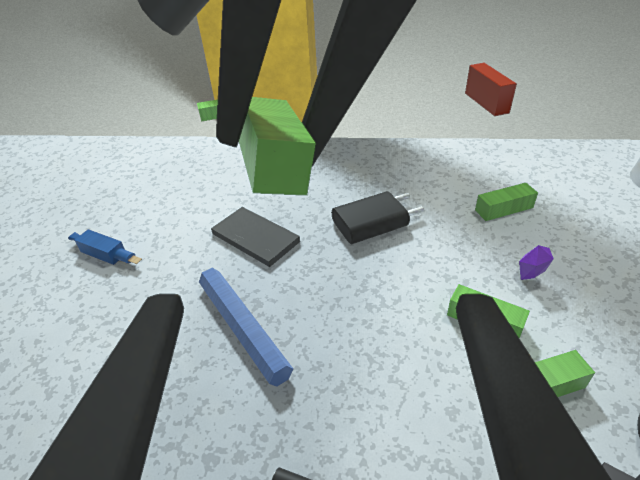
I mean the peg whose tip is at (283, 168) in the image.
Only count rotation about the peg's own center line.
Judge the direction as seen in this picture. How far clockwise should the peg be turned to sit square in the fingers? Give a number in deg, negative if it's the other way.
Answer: +12

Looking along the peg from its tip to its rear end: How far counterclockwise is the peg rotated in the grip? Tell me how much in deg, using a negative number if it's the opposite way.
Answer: +12

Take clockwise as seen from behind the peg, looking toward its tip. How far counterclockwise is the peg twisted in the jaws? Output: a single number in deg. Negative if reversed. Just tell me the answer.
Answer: -12

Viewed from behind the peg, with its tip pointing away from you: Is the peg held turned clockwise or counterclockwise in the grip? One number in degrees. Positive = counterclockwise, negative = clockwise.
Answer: -12
